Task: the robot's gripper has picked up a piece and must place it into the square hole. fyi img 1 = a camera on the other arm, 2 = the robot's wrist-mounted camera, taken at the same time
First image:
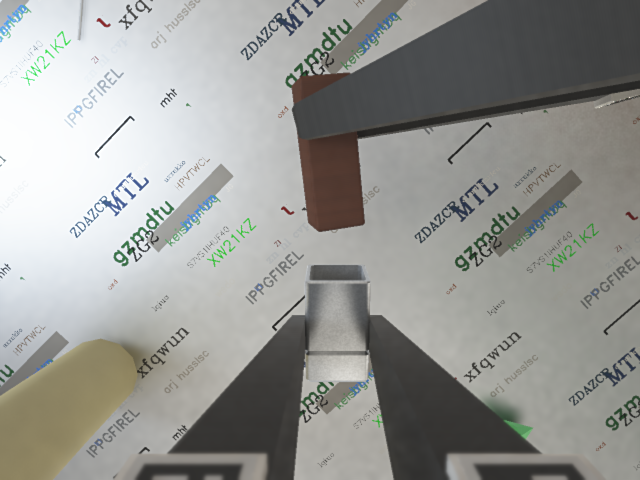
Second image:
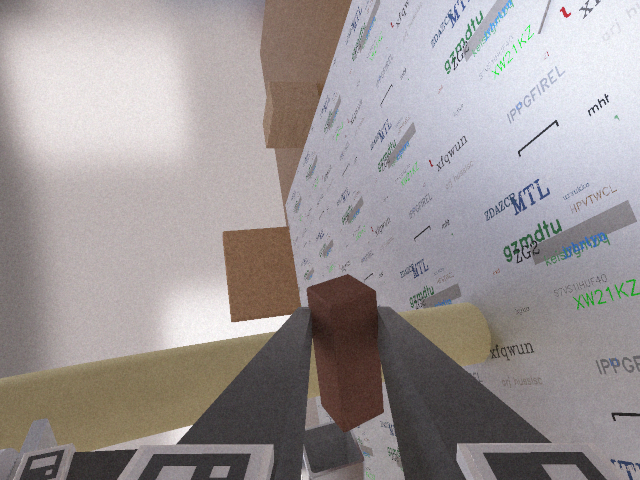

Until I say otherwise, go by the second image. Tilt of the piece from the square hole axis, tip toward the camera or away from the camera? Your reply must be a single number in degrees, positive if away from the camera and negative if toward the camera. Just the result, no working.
-6
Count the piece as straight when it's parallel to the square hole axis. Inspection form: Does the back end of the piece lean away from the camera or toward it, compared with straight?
The back end leans 6° away from the camera.
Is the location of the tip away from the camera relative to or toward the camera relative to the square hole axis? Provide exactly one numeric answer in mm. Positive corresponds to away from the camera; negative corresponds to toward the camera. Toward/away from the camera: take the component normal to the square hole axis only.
+3
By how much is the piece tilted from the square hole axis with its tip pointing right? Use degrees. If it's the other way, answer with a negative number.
+3
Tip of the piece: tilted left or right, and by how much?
Right by 3°
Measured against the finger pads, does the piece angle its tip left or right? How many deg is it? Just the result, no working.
right, 5 deg
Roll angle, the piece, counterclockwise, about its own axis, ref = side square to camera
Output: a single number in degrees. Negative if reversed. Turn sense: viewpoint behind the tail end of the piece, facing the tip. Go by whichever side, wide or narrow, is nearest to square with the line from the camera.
+28
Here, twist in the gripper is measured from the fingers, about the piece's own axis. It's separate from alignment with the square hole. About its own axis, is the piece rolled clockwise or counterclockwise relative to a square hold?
counterclockwise
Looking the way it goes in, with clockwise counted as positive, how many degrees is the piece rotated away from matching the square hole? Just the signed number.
-13
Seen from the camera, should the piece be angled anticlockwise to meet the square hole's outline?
No
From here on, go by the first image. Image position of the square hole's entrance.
(336, 272)
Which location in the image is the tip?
(335, 224)
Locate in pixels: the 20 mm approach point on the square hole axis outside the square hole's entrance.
(337, 216)
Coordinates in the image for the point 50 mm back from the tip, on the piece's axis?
(320, 79)
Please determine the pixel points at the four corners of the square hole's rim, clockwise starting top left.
(311, 265), (361, 265), (366, 280), (309, 280)
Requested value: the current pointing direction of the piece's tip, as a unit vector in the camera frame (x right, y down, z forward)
[0.11, 0.96, 0.24]
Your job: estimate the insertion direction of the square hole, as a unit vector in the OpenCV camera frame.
[0.00, 0.97, 0.22]
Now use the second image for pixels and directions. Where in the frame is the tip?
(352, 409)
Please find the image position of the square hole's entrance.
(329, 445)
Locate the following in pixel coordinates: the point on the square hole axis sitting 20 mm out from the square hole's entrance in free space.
(327, 407)
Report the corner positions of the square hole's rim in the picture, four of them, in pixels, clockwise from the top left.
(300, 432), (345, 419), (361, 459), (312, 474)
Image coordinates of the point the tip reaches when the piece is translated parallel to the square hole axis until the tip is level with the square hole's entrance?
(352, 437)
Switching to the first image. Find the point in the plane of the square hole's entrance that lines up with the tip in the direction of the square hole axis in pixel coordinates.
(335, 265)
